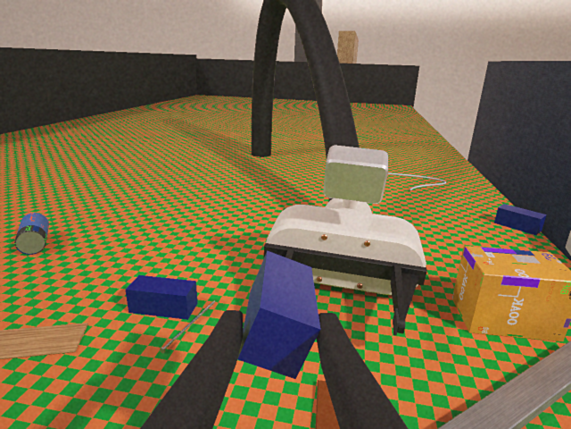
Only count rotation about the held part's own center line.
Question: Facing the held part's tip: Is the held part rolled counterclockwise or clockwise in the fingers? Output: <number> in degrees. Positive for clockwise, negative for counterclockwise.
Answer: -20
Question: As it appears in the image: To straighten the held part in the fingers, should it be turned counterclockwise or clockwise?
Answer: Counterclockwise
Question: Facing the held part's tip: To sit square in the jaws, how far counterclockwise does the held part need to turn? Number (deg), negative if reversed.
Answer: -20
